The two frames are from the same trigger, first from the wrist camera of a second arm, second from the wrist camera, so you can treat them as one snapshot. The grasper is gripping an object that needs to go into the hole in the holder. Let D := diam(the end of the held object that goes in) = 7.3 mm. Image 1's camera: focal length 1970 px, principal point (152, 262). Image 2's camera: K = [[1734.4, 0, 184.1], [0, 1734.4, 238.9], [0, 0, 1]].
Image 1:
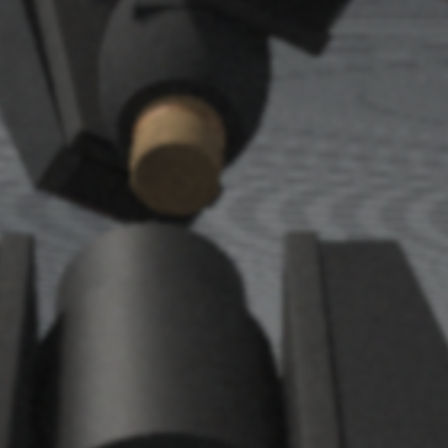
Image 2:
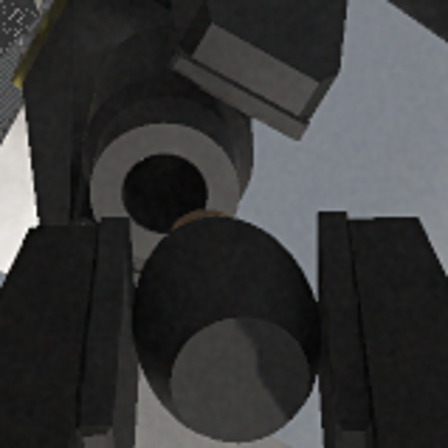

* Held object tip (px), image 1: (175, 179)
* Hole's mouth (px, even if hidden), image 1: (151, 305)
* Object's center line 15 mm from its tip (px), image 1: (184, 81)
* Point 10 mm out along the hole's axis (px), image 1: (147, 236)
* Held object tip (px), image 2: (205, 245)
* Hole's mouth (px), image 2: (164, 193)
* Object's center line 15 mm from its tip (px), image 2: (222, 313)
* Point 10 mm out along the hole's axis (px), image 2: (160, 235)
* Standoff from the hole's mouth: 13.2 mm
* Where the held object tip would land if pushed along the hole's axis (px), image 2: (206, 190)
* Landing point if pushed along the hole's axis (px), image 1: (182, 267)

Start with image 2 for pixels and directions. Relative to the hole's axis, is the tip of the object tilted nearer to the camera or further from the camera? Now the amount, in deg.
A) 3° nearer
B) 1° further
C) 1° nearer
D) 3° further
D

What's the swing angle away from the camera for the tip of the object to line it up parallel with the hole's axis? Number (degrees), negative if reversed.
-3

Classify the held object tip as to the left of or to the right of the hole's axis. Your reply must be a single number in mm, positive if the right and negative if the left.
4.1

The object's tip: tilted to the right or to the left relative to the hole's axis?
Left

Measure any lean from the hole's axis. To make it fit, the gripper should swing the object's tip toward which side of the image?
Right

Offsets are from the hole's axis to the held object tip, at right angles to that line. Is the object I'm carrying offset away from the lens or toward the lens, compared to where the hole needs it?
It's offset toward the lens.

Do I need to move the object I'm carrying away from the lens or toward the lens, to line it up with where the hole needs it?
I need to move it away from the lens.

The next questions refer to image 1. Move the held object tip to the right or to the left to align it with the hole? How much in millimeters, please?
2.5 mm left

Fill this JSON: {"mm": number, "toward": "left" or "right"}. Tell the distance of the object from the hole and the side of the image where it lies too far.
{"mm": 2.5, "toward": "right"}
